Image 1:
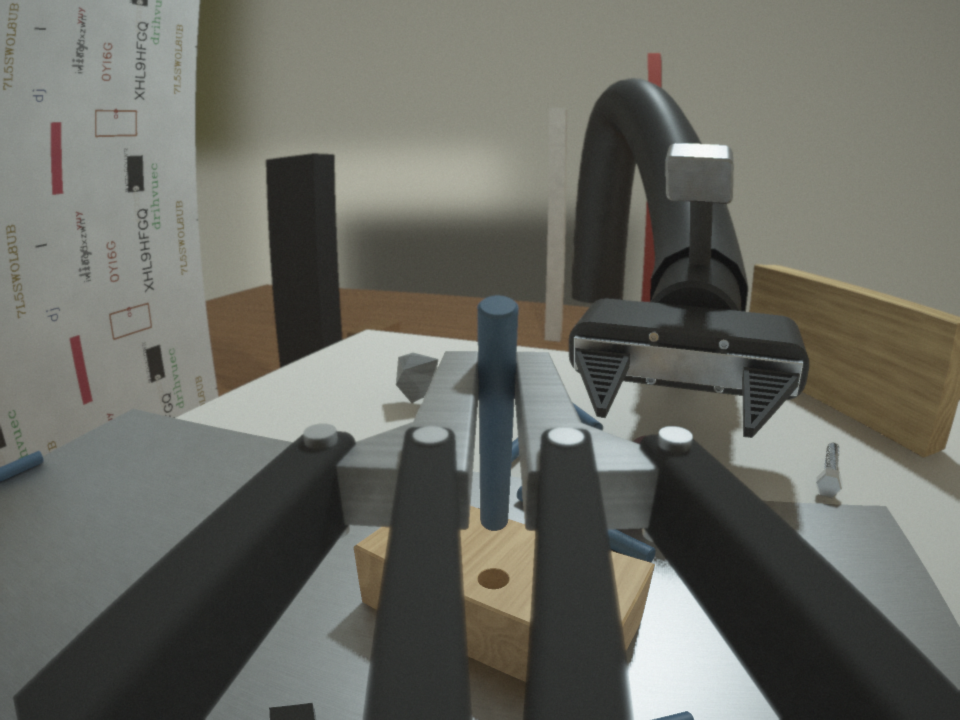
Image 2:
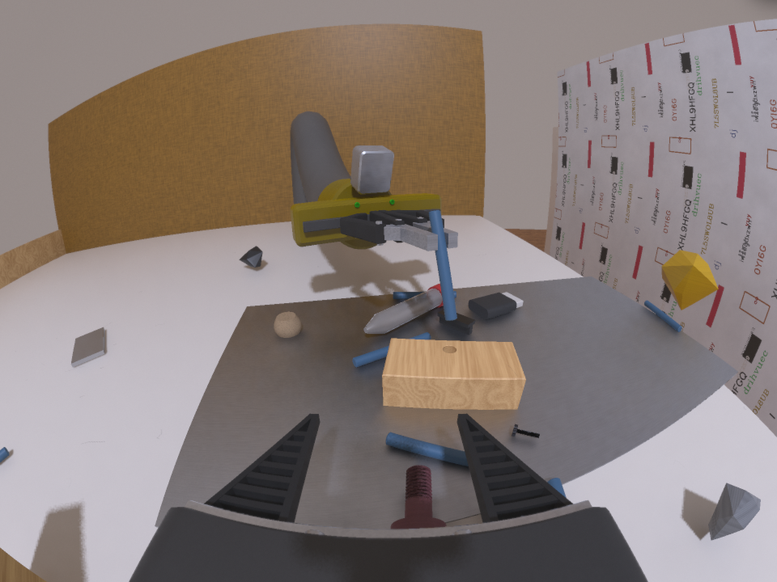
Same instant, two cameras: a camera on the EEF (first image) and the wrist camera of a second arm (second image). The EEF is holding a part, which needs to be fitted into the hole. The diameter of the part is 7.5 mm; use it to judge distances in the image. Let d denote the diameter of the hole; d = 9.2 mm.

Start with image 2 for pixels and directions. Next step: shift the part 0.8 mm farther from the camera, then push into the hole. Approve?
No. That move goes the wrong way. Swing the part's back end 12° right and 17° closer to the camera, pivoting on its tip. Move the part 0.8 mm closer to the camera. Then push it straight in.
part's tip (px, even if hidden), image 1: [494, 520]
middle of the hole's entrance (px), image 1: [493, 578]
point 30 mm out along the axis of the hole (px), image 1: [494, 492]
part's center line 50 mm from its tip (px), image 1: [496, 380]
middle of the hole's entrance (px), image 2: [449, 349]
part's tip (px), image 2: [451, 319]
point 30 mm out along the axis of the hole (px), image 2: [453, 308]
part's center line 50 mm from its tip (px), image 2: [439, 239]
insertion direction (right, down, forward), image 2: [0.02, 0.92, 0.39]
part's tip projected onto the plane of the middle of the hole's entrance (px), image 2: [448, 348]
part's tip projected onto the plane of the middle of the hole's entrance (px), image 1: [493, 580]

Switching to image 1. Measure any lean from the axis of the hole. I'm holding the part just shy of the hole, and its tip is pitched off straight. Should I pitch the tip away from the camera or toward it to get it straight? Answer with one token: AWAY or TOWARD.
TOWARD

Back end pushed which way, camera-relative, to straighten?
Away from the camera.
